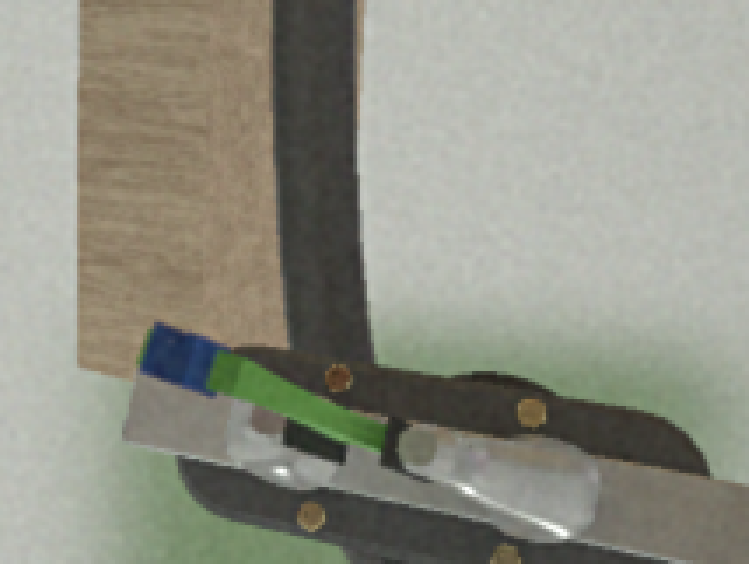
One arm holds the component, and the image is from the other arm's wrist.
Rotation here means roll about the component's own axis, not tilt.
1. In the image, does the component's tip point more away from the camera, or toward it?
toward
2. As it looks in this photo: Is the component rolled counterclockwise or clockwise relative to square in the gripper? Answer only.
clockwise
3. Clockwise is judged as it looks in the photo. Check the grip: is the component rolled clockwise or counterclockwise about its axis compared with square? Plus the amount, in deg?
clockwise, 7 deg
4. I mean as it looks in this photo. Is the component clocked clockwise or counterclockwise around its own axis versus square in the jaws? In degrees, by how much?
clockwise, 7 deg
